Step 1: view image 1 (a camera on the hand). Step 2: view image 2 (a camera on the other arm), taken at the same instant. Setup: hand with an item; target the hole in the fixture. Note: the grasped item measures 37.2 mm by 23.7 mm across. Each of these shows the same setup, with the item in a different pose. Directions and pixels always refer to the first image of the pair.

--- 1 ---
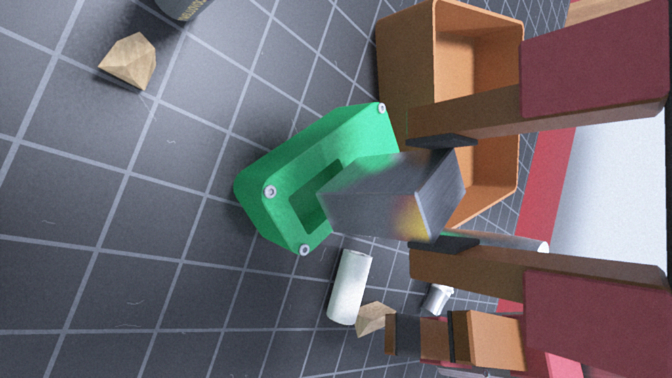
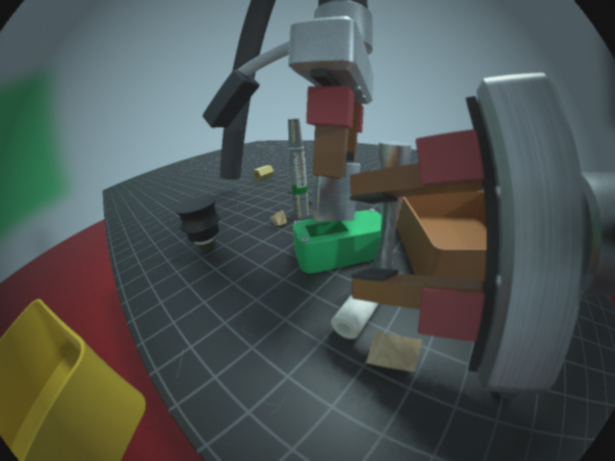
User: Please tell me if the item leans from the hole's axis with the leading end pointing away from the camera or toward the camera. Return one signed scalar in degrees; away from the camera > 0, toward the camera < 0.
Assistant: -3
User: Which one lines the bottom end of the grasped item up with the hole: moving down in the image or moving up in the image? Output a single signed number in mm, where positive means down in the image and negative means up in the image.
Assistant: +3.7
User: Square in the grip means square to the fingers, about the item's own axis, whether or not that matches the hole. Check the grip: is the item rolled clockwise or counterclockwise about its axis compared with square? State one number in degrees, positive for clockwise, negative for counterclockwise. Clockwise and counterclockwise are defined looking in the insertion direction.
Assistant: -31
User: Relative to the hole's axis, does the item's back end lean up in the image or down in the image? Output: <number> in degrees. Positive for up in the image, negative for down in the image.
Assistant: +8
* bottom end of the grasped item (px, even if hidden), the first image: (345, 193)

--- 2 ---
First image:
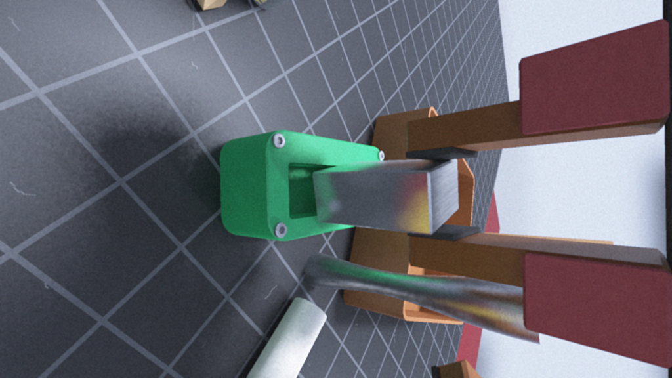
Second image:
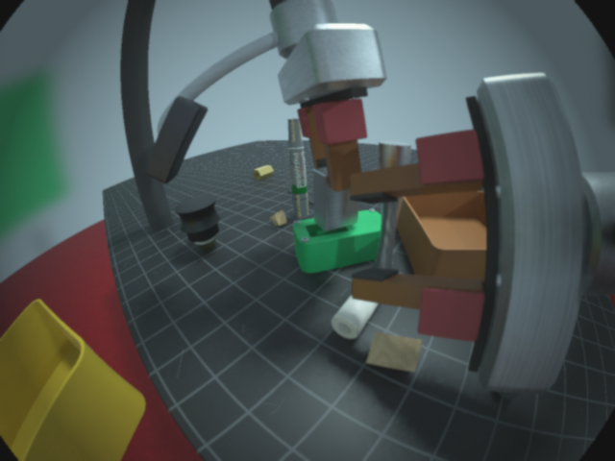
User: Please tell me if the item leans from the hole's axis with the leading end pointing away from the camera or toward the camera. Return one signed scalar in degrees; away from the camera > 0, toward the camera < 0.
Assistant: -1
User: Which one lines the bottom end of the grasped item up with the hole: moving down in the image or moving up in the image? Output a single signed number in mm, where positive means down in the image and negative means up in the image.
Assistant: 0.0
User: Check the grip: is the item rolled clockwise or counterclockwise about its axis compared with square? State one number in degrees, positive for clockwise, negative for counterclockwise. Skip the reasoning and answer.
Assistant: -11
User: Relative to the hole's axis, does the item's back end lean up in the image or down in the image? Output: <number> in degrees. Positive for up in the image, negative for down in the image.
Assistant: -2
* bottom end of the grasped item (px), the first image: (337, 189)

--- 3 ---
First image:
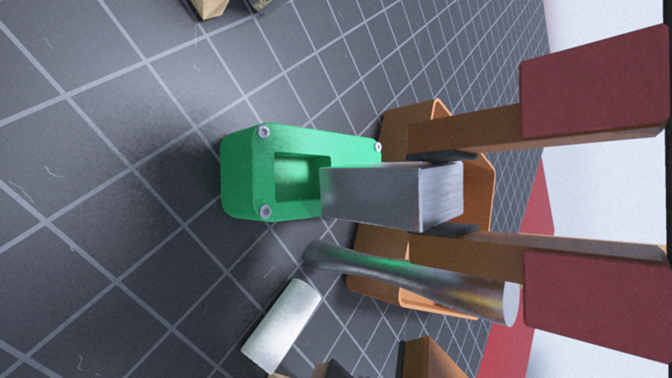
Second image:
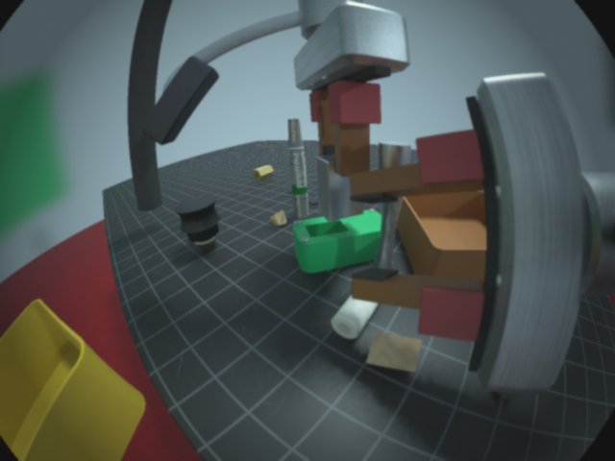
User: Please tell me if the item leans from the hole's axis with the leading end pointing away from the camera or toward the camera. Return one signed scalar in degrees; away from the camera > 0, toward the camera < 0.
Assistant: 0
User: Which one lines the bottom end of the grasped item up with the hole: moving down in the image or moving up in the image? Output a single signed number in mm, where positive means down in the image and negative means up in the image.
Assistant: -6.3
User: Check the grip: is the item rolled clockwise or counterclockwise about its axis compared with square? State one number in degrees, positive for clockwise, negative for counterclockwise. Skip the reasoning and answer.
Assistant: -6
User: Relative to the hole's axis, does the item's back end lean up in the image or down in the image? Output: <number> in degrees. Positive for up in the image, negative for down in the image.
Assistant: -3
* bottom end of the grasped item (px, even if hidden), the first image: (345, 187)

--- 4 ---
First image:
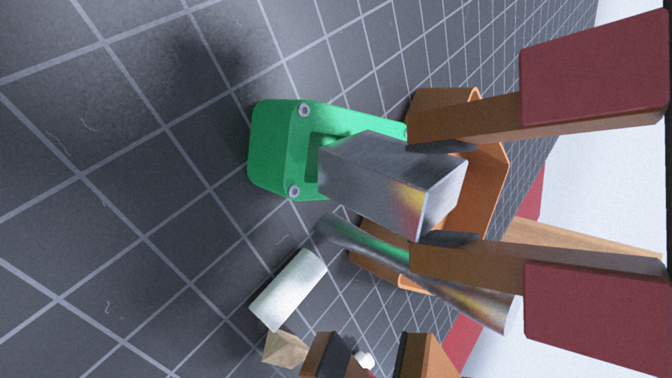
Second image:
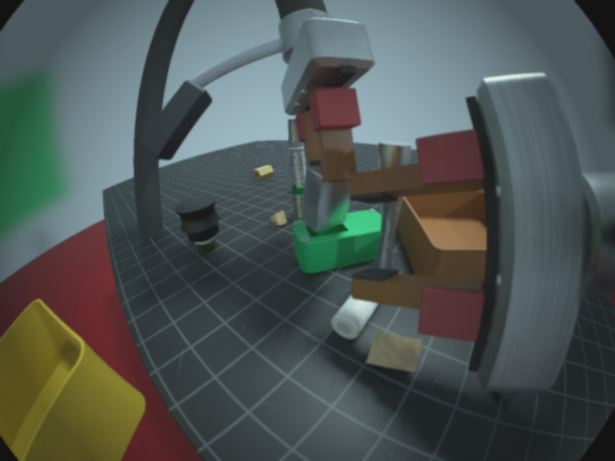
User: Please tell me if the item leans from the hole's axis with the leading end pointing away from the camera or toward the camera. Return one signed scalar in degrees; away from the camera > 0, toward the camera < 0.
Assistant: -7
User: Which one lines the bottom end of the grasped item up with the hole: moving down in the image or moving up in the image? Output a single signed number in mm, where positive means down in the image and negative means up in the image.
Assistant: +0.9
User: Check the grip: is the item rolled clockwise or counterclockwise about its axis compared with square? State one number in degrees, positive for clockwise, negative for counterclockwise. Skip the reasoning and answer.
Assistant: -22
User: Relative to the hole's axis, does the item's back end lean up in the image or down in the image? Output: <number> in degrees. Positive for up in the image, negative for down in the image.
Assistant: -8
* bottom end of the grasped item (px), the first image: (343, 159)
